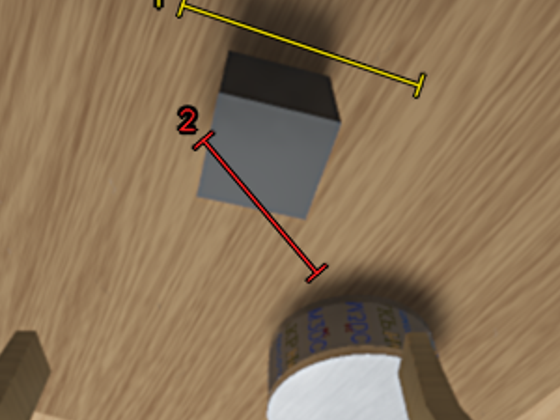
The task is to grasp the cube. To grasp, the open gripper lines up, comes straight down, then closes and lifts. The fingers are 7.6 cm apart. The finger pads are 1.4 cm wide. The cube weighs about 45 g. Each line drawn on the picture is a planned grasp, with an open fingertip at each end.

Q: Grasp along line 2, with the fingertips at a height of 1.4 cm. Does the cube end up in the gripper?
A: No
